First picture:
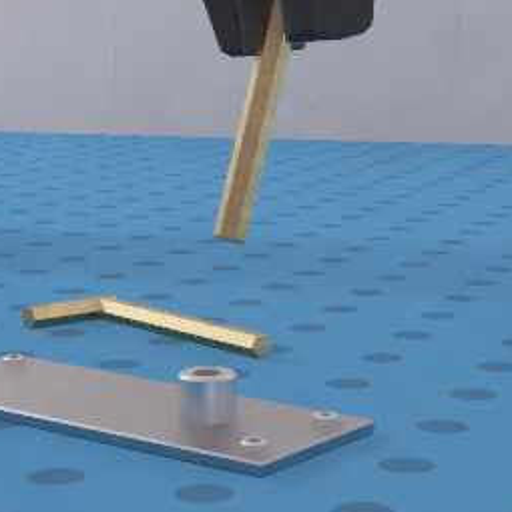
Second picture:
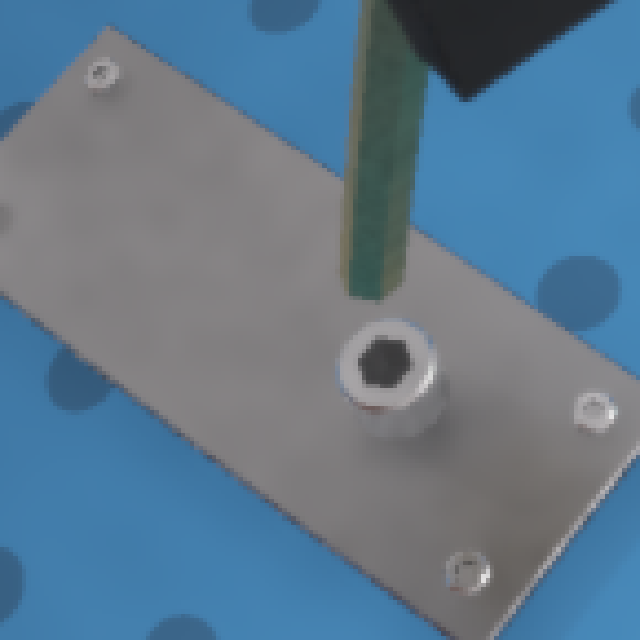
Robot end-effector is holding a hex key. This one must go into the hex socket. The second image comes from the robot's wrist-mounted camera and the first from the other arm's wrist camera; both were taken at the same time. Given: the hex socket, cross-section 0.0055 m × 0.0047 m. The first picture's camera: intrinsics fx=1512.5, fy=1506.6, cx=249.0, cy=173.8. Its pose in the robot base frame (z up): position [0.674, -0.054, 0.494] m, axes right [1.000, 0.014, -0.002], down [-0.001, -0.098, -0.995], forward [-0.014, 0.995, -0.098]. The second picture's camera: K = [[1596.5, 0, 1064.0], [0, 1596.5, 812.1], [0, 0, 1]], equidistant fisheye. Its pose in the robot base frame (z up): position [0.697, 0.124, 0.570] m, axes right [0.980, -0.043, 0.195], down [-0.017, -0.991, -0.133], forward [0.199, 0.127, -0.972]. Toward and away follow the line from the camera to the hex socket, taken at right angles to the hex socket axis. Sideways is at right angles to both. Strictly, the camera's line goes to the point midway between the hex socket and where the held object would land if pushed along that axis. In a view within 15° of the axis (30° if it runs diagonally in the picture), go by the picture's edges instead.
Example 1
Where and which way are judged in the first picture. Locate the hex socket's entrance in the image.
[207, 372]
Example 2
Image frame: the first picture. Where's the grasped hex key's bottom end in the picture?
[228, 240]
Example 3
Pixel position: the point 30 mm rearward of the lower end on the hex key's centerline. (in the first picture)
[271, 57]
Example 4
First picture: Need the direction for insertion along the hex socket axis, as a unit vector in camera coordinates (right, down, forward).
[0.00, 1.00, 0.10]
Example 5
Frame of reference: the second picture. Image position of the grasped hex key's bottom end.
[370, 279]
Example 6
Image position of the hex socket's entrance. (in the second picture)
[384, 362]
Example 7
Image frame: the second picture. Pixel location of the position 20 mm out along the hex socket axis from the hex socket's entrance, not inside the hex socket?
[335, 261]
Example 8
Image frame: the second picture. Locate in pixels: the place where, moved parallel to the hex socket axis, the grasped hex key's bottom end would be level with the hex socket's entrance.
[420, 387]
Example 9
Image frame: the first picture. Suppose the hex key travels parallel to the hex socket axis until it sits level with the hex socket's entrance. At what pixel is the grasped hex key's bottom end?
[229, 376]
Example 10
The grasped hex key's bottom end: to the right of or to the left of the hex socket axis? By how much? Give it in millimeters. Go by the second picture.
right, 1.9 mm
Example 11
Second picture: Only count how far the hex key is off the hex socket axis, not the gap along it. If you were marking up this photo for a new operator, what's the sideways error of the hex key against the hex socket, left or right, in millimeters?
Right, 1.9 mm
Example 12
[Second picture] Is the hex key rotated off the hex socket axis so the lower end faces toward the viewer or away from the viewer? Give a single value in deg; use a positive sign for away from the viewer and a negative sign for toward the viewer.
-7
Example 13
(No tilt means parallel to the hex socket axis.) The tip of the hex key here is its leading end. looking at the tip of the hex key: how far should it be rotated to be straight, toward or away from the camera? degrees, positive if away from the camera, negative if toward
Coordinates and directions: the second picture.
+7°
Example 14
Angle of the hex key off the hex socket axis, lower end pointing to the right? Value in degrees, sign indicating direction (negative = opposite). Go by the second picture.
-18
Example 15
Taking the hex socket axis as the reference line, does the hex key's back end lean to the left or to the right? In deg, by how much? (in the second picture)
right, 18°
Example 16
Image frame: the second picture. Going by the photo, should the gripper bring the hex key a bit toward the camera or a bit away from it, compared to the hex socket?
A bit away from the camera, 3.9 mm.
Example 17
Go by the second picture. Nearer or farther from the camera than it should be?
nearer
